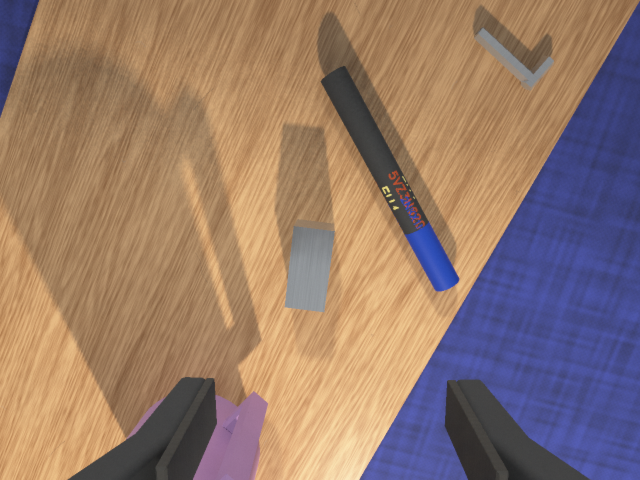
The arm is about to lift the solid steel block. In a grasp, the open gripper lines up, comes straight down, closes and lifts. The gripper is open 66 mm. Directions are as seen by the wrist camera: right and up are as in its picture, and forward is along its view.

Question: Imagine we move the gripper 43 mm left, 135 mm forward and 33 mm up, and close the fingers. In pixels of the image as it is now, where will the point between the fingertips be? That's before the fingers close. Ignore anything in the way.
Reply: (255, 262)

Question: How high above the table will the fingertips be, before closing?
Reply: 7 mm

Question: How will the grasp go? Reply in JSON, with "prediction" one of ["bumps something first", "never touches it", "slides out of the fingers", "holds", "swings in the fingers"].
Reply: {"prediction": "bumps something first"}

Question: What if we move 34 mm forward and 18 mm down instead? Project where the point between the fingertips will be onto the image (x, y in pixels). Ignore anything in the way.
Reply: (327, 415)

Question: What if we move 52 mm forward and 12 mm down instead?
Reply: (327, 381)

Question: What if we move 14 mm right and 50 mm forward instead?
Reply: (362, 354)

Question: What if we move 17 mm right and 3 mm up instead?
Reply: (390, 392)

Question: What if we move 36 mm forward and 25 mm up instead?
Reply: (326, 298)

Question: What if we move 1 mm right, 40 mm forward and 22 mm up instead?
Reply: (329, 303)

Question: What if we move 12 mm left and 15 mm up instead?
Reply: (287, 348)
